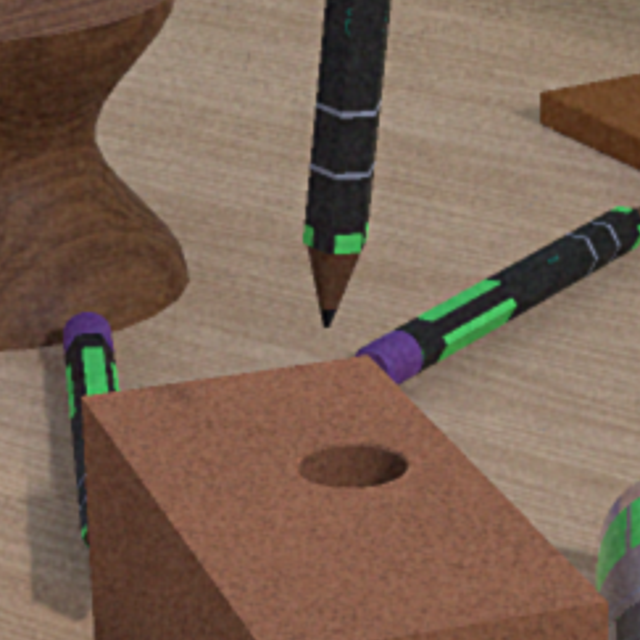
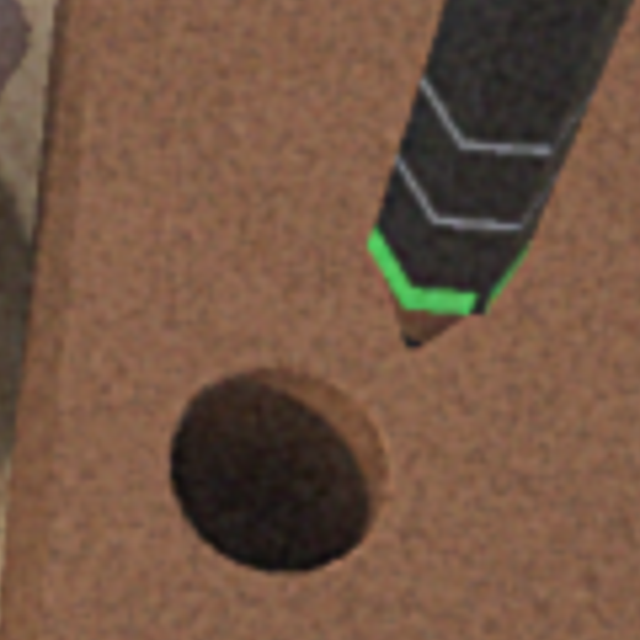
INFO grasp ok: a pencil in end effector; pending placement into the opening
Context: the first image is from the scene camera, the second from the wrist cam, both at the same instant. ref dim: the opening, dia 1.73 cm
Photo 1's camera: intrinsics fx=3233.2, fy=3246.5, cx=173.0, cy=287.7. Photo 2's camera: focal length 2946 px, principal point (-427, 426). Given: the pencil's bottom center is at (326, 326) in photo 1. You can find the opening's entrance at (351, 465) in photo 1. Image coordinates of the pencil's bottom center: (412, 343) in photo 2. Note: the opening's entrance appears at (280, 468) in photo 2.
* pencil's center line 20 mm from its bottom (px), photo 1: (338, 207)
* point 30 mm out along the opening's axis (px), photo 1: (348, 285)
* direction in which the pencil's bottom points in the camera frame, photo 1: [-0.07, 0.90, 0.43]
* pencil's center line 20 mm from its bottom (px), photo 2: (459, 214)
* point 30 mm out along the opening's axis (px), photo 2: (361, 351)
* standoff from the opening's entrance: 24.8 mm
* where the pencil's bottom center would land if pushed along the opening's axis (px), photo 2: (340, 440)
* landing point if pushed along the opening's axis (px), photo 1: (330, 476)
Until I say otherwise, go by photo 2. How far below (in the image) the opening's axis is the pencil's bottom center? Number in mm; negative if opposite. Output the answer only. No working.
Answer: -2.3
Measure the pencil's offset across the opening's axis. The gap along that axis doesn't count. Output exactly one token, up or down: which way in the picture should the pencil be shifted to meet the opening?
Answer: down
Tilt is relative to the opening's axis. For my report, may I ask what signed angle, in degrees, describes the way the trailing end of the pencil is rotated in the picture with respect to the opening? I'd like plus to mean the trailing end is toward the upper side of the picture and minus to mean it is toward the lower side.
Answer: +7.1°
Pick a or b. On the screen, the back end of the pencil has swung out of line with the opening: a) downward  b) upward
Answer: b
